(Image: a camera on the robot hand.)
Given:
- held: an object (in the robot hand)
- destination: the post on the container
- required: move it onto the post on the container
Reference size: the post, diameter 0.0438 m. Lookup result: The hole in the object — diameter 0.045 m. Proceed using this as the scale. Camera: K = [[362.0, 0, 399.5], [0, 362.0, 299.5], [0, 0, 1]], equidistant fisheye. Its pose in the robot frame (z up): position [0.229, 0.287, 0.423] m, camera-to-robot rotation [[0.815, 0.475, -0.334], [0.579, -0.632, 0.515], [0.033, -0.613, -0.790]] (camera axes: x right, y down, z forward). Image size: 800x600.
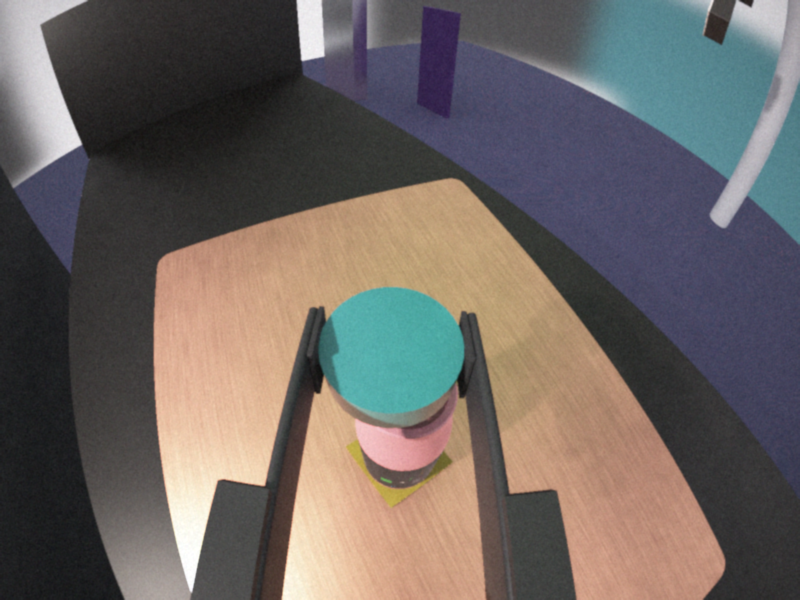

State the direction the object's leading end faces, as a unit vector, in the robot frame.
[0.00, 0.01, -1.00]
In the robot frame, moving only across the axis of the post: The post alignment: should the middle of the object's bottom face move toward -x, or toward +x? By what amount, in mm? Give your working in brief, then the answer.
Move to the right ≈ 7.6 mm, along [0.85, 0.52, 0.00]
Move further from the camera ≈ 0.6 mm, along [-0.52, 0.85, 0.00]
x: 7.6 × 0.85 + 0.6 × -0.52 = 6.1 mm
=> 6.1 mm +x
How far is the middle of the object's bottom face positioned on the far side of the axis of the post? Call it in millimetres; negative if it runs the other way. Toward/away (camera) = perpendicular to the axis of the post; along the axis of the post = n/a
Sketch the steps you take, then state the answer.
Leading end at [391, 365], post at [408, 390]
Gap along the axis ≈ 23.3 mm
Pushed straight on, it lands at [390, 390]
Its miss has a component of 1.4 px nearer to the camera
Scale that way ≈ 2.1 px/mm
Offset = 1.4 / 2.1 = 0.7 mm
=> -0.7
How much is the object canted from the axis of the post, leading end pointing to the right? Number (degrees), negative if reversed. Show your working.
Leading end at [391, 365]
10 mm back along its center line: [391, 352]
If it were straight, that would be at [391, 352]
The difference has a component of 0.2 px to the left
At about 2.84 px/mm, that's 0.2 / 2.84 = 0.1 mm
Its rear end leans asin(0.1 / 10) = 1° that way, so its leading end points to the right
=> 1
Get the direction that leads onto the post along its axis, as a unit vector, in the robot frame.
[0.00, 0.00, -1.00]
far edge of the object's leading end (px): [396, 311]
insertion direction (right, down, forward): [-0.03, 0.61, 0.79]
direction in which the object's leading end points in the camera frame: [-0.03, 0.60, 0.80]
